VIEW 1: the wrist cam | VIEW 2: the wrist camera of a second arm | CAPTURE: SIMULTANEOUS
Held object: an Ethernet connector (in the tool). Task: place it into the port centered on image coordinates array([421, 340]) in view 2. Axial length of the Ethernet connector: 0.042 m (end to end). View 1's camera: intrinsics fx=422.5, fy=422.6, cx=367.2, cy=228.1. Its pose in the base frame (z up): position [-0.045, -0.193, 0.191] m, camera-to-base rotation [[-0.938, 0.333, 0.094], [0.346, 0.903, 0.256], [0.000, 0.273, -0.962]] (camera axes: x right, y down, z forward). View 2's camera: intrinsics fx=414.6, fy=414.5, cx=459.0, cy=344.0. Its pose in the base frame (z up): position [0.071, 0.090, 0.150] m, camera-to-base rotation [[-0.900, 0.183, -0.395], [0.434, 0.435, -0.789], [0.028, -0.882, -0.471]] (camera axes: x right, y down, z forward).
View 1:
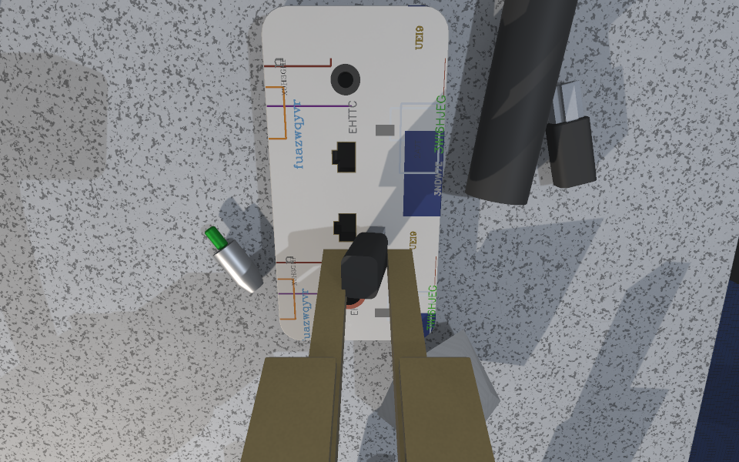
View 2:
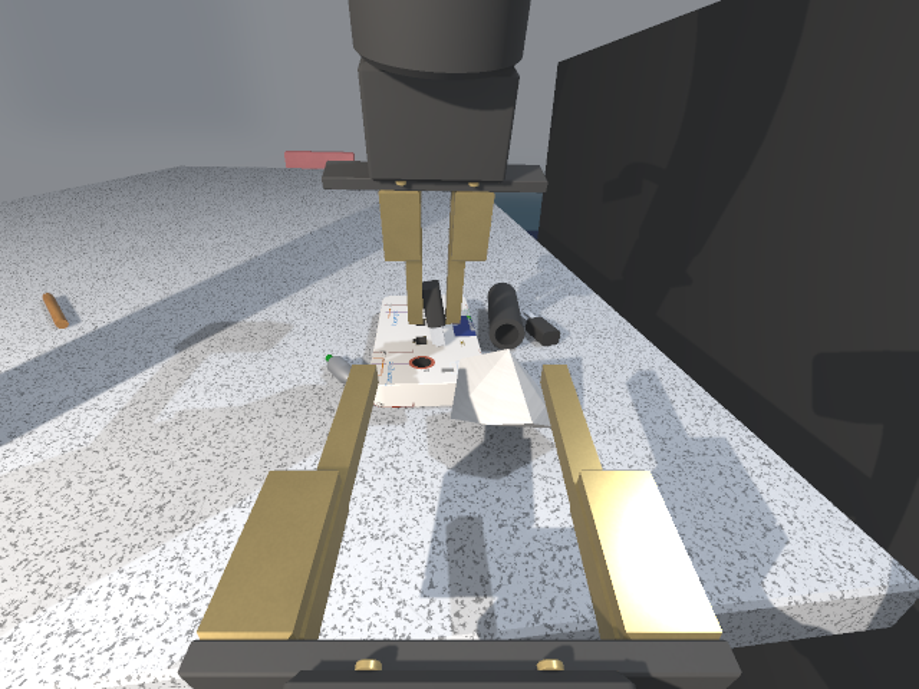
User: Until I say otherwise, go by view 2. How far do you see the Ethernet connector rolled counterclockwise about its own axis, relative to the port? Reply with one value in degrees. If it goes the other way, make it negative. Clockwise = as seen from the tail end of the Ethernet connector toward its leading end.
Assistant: 0
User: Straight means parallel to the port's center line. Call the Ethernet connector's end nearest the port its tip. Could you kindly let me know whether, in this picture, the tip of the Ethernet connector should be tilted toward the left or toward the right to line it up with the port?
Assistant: The tip should be tilted toward the left.
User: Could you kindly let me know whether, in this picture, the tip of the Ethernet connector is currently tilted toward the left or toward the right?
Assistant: The tip is tilted toward the right.
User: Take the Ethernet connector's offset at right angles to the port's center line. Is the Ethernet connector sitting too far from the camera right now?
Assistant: No
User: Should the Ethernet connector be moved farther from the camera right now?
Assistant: Yes
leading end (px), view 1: (377, 239)
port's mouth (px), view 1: (347, 227)
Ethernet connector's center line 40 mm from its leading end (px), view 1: (360, 275)
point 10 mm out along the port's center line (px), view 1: (346, 234)
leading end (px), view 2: (440, 342)
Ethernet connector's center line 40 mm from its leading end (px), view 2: (430, 288)
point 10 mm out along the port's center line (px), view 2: (421, 327)
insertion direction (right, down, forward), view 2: [-0.03, 0.88, 0.47]
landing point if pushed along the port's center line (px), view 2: (440, 343)
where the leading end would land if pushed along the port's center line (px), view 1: (377, 238)
